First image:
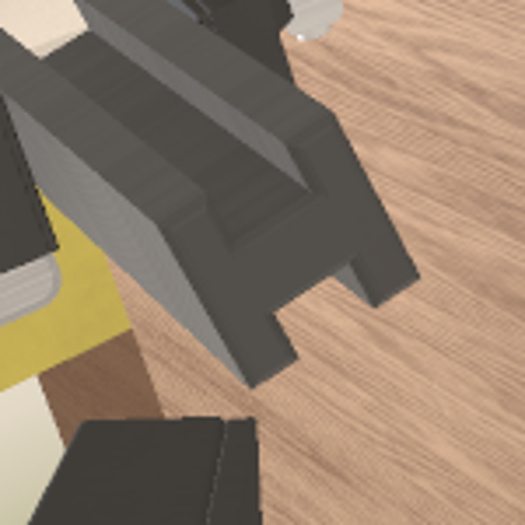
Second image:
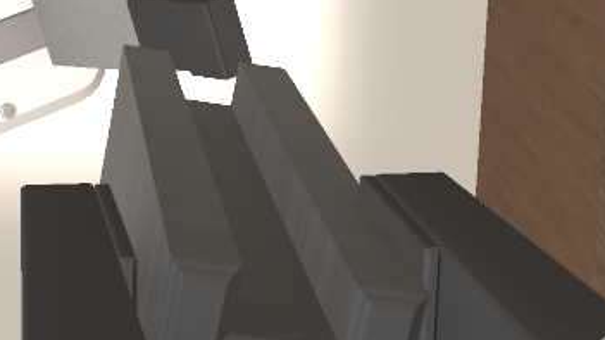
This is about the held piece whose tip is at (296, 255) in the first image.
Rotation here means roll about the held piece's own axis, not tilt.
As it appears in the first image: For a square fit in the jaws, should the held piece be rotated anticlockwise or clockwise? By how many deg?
9° clockwise

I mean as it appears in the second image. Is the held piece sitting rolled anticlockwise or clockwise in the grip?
clockwise
